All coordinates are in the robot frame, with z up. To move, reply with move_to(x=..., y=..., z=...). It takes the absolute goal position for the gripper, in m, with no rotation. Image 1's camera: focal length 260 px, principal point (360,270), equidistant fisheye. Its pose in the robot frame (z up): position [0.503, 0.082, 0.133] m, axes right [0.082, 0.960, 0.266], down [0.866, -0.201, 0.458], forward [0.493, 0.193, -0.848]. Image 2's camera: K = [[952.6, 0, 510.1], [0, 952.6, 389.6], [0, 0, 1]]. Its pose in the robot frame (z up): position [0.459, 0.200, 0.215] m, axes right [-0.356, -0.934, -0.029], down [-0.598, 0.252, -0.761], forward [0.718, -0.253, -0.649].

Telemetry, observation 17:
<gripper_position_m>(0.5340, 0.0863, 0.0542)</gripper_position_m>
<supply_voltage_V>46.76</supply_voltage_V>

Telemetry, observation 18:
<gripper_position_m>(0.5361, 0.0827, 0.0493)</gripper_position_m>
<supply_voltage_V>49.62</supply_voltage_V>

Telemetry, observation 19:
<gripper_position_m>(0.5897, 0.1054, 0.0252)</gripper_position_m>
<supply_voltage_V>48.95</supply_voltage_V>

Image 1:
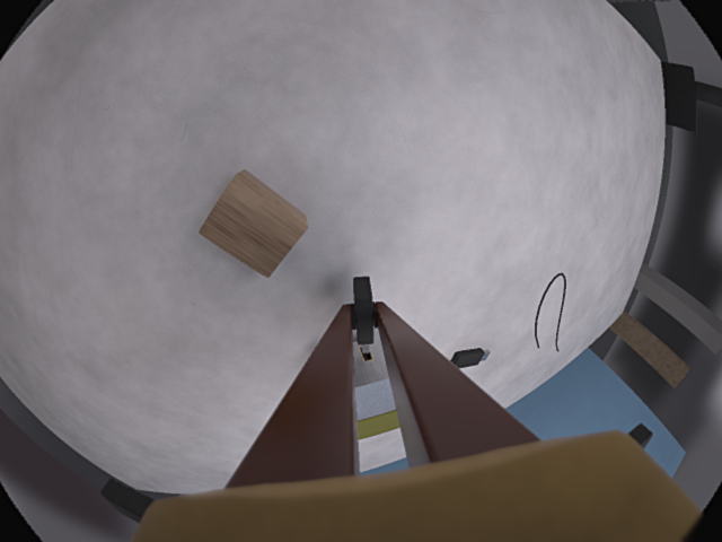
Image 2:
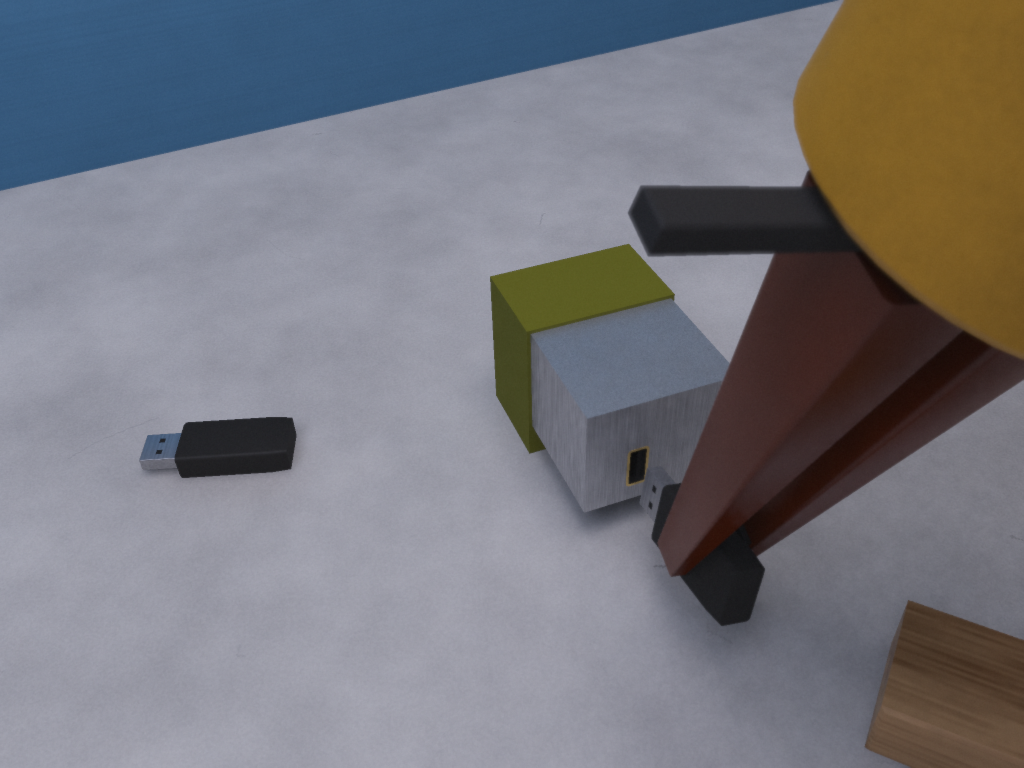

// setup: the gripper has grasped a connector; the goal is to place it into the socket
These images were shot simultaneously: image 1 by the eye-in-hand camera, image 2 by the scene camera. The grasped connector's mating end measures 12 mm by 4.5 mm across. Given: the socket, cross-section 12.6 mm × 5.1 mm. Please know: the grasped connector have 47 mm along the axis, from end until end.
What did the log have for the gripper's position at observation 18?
(0.5361, 0.0827, 0.0493)
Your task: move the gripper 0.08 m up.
move_to(x=0.5897, y=0.1054, z=0.1052)
